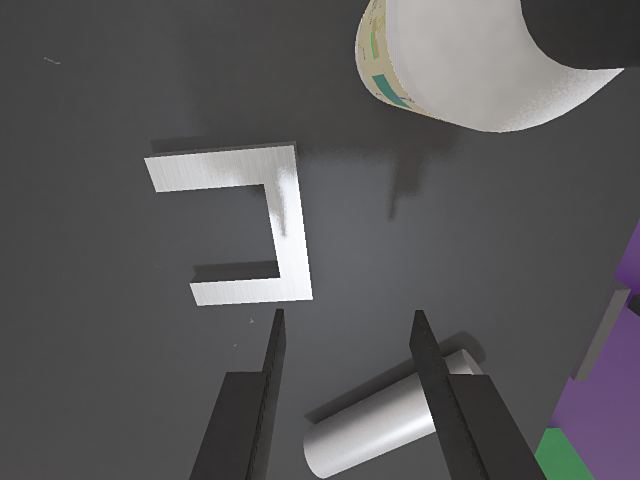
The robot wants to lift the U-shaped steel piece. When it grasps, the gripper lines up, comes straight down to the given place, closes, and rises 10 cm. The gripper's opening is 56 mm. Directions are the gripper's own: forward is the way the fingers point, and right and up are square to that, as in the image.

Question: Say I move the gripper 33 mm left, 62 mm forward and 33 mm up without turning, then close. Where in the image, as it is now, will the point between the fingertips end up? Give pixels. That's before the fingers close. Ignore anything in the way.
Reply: (286, 206)

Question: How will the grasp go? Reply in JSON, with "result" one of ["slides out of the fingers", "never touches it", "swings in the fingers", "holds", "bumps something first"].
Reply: {"result": "holds"}

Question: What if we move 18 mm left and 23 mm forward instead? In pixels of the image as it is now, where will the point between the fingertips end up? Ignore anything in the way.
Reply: (310, 293)

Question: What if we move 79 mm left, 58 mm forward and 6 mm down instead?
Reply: (217, 266)
